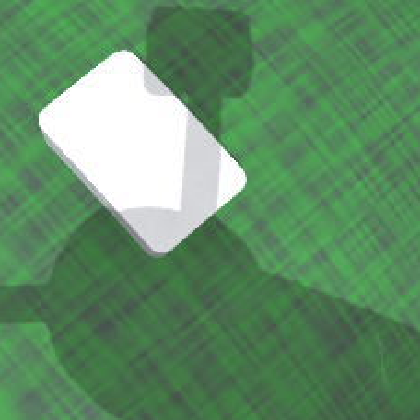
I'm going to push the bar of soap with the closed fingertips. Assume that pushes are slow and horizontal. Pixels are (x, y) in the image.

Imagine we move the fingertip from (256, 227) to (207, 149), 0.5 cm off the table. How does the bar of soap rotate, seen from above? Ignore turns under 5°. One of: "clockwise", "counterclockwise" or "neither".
counterclockwise
